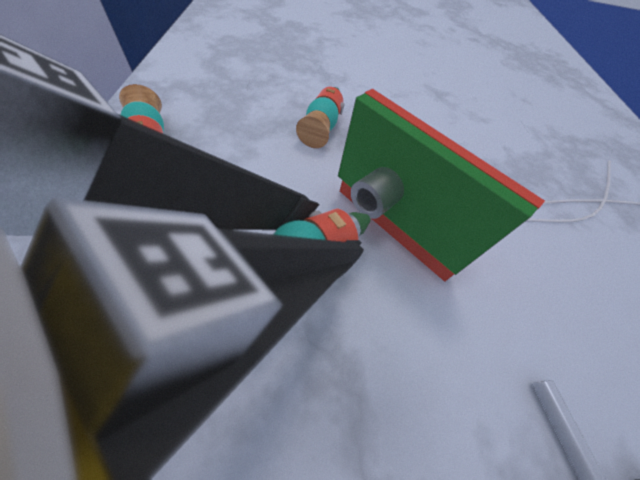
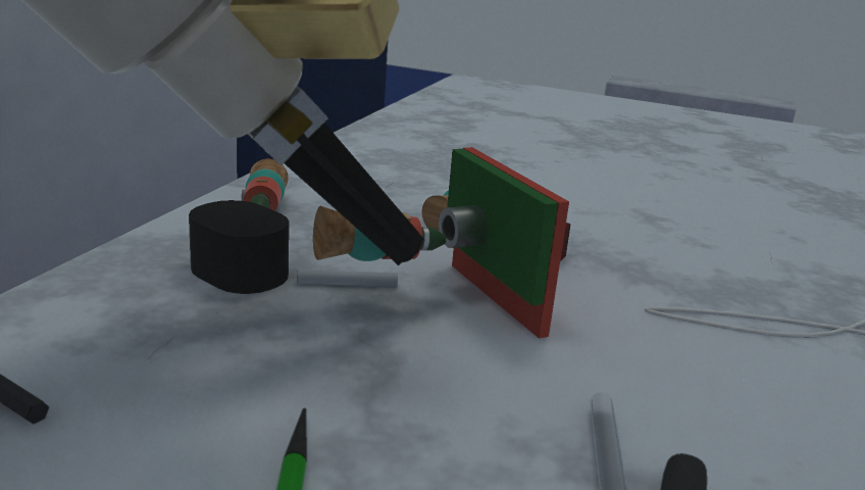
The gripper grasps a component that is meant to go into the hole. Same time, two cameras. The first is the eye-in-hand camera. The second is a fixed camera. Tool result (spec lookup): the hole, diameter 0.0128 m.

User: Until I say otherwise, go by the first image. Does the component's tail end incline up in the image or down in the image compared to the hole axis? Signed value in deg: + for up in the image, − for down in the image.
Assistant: 10
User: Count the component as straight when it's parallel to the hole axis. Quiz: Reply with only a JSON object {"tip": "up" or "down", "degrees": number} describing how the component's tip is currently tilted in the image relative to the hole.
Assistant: {"tip": "down", "degrees": 10}
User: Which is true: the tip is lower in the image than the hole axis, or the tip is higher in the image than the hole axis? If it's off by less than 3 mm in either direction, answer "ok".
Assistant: Lower
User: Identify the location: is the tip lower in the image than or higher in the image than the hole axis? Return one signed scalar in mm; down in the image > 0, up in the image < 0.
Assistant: 7
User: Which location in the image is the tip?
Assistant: (367, 218)
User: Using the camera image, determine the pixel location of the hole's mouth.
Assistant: (366, 200)
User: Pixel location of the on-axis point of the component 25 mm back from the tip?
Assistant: (326, 237)
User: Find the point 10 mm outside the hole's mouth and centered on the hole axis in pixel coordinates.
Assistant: (352, 210)
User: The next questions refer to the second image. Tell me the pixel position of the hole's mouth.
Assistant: (448, 228)
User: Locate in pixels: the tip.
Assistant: (444, 239)
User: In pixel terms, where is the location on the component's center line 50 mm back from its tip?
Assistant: (347, 234)
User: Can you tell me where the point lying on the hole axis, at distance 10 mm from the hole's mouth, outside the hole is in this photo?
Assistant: (430, 230)
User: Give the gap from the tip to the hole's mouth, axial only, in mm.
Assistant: 5 mm
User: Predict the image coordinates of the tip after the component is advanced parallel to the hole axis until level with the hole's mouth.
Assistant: (453, 238)
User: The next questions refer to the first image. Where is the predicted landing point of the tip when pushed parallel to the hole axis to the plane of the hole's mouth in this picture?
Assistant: (374, 213)
